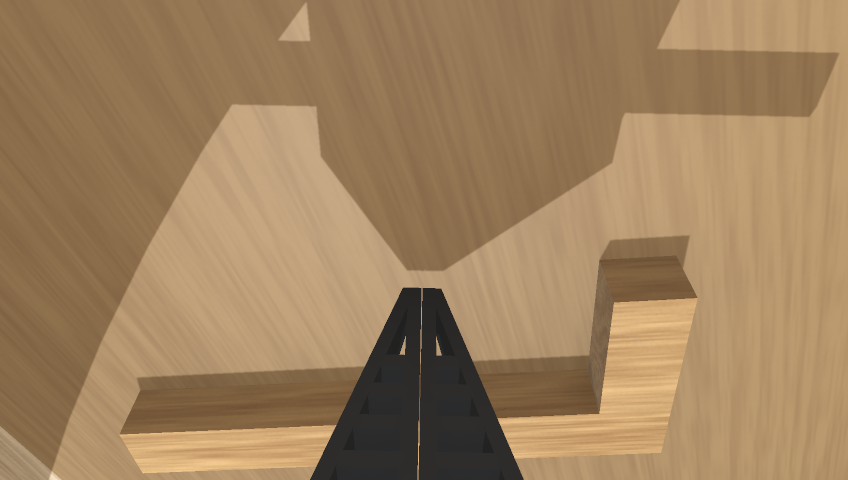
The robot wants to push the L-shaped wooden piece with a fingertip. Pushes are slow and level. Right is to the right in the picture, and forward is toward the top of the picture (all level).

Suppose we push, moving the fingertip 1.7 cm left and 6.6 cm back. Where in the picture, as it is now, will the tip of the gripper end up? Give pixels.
(362, 466)

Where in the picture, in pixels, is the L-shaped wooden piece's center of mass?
(439, 404)

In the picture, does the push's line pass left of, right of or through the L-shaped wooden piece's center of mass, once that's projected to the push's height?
Left of it

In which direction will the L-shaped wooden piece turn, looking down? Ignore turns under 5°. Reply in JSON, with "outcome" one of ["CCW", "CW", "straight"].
{"outcome": "CCW"}

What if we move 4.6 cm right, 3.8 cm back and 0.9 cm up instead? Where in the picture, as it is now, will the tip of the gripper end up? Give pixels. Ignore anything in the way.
(607, 436)

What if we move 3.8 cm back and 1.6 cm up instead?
(422, 461)

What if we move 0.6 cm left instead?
(394, 297)

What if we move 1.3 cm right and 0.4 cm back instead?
(478, 311)
